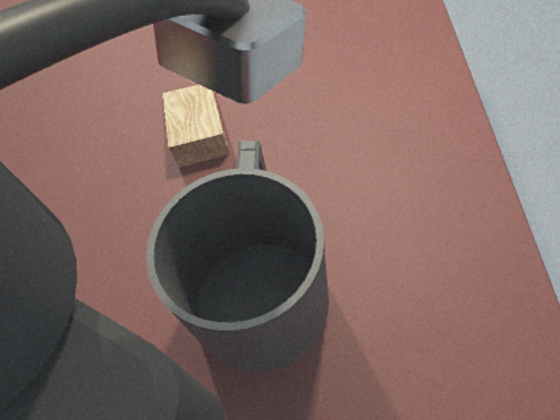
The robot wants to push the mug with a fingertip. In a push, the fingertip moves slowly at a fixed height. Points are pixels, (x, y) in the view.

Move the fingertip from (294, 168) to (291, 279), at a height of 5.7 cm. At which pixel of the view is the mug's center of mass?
(252, 271)

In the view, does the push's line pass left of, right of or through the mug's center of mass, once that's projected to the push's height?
Right of it

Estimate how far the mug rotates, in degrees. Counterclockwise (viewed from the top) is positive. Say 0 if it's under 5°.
-32
